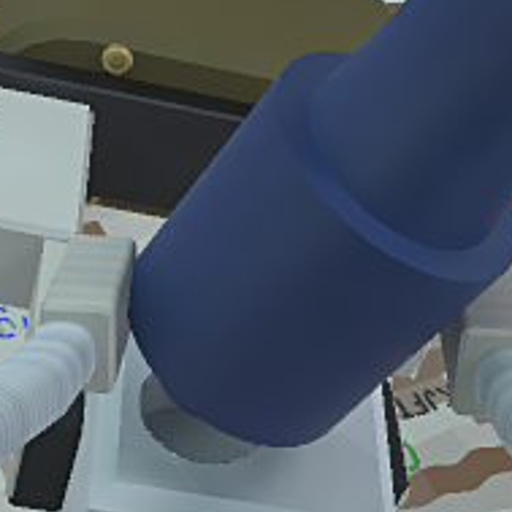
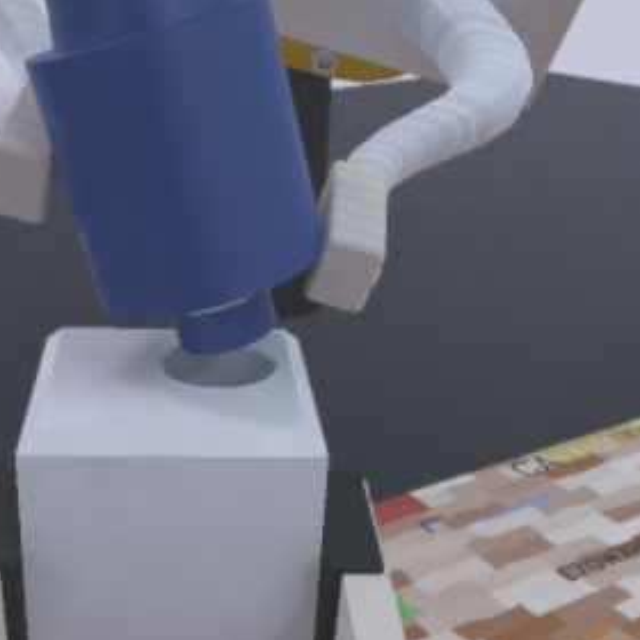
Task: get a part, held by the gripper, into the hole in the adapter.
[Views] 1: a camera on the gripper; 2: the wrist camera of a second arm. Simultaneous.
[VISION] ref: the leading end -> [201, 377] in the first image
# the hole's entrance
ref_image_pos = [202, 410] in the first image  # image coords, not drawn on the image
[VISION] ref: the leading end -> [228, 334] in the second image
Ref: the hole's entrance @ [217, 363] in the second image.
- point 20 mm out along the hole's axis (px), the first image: [251, 286]
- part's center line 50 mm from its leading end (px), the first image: [500, 56]
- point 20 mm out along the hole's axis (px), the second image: [221, 203]
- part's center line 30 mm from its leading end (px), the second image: [161, 85]
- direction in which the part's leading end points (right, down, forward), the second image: [0.27, 0.87, 0.41]
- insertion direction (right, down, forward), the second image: [0.00, 0.89, 0.46]
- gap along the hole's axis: 4.2 mm
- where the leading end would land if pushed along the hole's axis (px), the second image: [227, 366]
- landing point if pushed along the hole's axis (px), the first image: [192, 401]
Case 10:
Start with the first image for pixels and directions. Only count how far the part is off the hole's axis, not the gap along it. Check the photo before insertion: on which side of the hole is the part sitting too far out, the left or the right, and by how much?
The left, 1.4 mm
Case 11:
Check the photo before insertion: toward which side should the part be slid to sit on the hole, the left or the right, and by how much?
The right, 1.4 mm
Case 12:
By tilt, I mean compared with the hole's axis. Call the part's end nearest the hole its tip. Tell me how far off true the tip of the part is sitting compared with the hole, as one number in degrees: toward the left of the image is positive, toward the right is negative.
16°
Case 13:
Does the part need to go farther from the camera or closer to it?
Closer to the camera, by 0.7 mm.
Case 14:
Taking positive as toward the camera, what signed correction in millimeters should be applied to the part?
+0.7 mm
